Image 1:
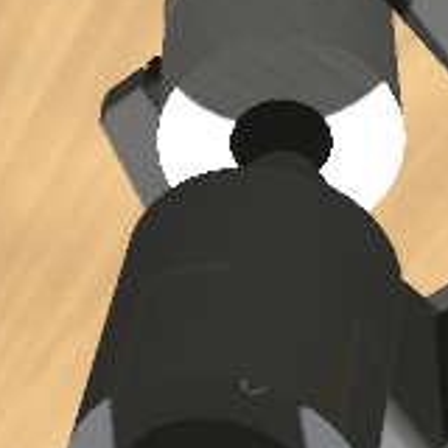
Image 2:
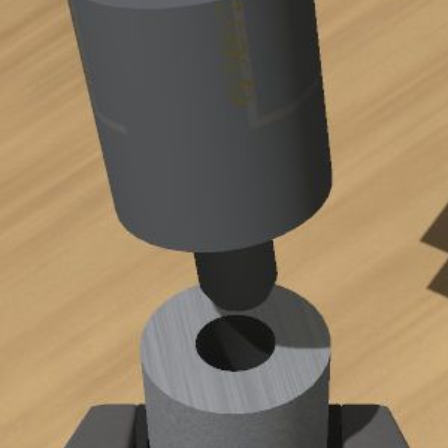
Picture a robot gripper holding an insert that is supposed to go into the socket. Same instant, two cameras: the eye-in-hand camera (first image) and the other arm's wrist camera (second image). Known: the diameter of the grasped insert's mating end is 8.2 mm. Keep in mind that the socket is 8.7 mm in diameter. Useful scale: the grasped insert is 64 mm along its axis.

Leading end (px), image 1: (285, 182)
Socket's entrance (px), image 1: (281, 142)
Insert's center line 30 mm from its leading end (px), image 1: (231, 424)
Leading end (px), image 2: (240, 293)
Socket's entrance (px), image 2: (235, 342)
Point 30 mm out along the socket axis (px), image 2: (228, 110)
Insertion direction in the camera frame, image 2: [0.00, 0.75, 0.66]
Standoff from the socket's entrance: 6.8 mm
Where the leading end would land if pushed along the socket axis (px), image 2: (242, 339)
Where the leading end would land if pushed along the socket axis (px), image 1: (284, 135)
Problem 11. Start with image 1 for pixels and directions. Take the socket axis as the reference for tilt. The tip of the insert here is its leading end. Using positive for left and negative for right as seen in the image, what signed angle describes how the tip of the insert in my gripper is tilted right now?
-8.3°
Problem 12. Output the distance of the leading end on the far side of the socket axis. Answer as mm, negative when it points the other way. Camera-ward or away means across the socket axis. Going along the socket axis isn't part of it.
-0.8
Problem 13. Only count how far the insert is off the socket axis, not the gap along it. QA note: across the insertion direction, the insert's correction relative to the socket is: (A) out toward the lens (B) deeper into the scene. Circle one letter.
B
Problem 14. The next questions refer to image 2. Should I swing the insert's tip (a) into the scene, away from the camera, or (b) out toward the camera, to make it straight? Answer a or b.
a
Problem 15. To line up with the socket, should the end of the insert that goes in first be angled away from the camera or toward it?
away
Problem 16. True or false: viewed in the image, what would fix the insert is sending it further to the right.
False
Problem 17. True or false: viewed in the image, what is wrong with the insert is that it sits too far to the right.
True
